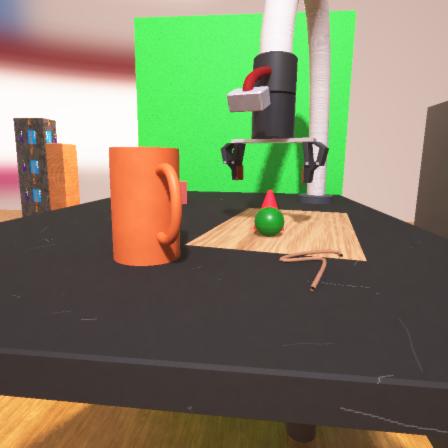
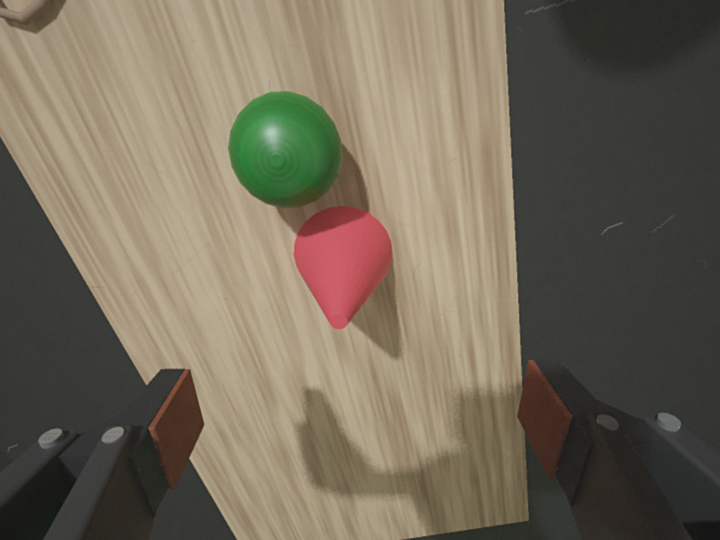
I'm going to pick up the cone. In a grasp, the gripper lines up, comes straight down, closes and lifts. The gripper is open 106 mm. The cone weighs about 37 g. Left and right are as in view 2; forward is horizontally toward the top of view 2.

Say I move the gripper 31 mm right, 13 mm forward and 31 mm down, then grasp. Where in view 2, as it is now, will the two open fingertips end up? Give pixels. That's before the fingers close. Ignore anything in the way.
(301, 312) and (574, 305)

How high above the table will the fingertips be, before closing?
42 mm

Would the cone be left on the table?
No

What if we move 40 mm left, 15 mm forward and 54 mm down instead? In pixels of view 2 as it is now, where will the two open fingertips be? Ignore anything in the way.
(147, 281) and (388, 276)

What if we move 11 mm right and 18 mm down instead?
(245, 360) and (529, 353)

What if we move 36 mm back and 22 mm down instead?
(233, 424) and (485, 418)

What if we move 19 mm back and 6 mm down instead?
(213, 426) and (506, 418)
